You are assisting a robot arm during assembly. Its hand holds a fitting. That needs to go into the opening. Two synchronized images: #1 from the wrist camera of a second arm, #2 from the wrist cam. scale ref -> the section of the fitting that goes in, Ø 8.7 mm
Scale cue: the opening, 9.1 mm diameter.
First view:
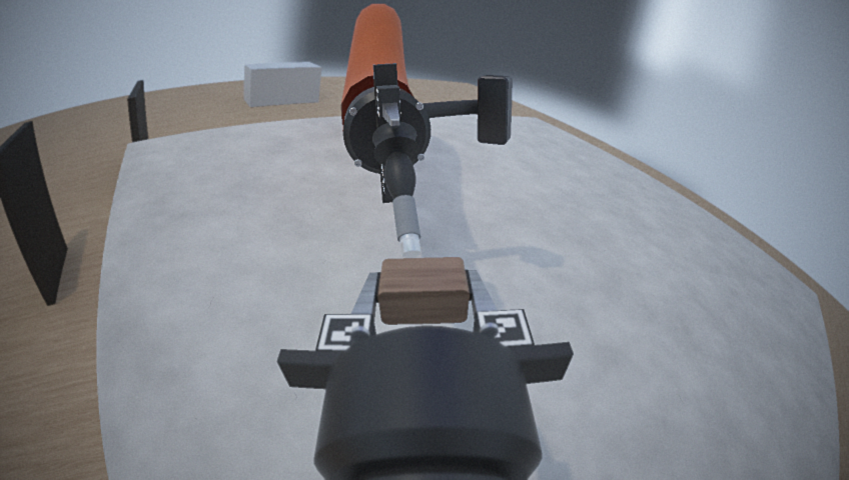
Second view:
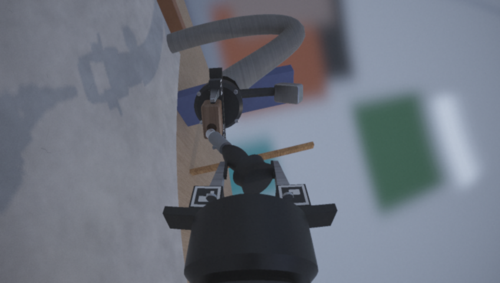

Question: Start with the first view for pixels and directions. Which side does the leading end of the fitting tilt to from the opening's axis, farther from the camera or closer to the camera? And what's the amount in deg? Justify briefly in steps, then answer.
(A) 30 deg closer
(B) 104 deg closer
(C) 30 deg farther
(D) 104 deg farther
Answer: Leading end at [411, 254]
50 mm back along its center line: [398, 165]
If it were straight, that would be at [412, 201]
The difference has a component of 41.5 px closer to the camera
At about 1.68 px/mm, that's 41.5 / 1.68 = 24.7 mm
Its tail end leans asin(24.7 / 50) = 30° that way, so its leading end points farther from the camera
Final answer: C
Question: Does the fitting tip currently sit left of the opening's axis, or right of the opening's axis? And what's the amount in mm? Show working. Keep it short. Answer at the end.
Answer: Leading end at [411, 254], opening at [411, 272]
Gap along the axis ≈ 13.0 mm
Pushed straight in, it lands at [411, 272]
Its miss has a component of 0.2 px right
Scale that way ≈ 2.41 px/mm
Offset = 0.2 / 2.41 = 0.1 mm
Final answer: Right, 0.1 mm
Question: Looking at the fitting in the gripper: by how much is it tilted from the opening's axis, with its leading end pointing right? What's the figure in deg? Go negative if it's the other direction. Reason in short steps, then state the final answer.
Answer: Leading end at [411, 254]
50 mm back along its center line: [398, 165]
If it were straight, that would be at [412, 201]
The difference has a component of 14.0 px left
At about 1.87 px/mm, that's 14.0 / 1.87 = 7.5 mm
Its tail end leans asin(7.5 / 50) = 9° that way, so its leading end points right
Final answer: 9
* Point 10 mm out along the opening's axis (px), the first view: [411, 258]
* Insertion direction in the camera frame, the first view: [0.02, 0.56, -0.83]
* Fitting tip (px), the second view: [210, 133]
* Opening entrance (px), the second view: [211, 128]
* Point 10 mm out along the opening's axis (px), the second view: [210, 132]
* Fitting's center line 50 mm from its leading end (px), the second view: [241, 163]
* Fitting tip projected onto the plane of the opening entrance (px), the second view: [211, 128]
